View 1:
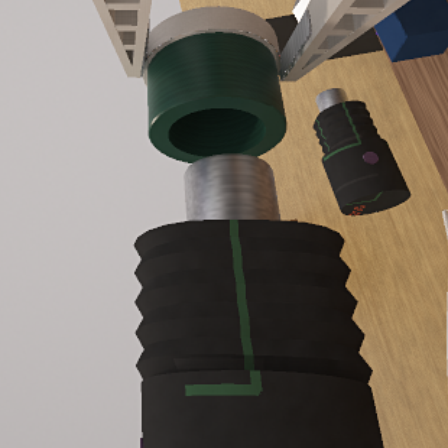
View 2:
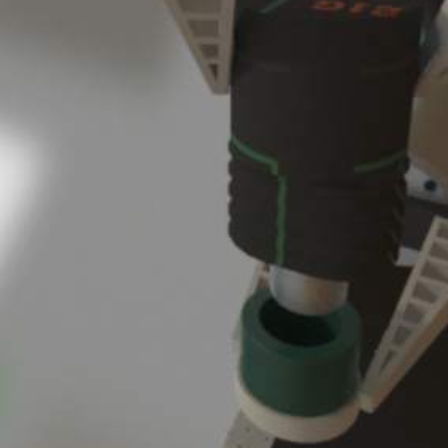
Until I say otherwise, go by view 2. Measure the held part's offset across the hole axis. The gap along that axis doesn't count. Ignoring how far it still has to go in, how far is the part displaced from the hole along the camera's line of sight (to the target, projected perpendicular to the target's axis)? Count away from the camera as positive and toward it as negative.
-1.4 mm
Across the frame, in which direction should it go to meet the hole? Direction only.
left
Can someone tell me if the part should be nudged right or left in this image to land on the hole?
It should be nudged left.
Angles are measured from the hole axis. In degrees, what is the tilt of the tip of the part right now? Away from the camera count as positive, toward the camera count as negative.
+2.2°
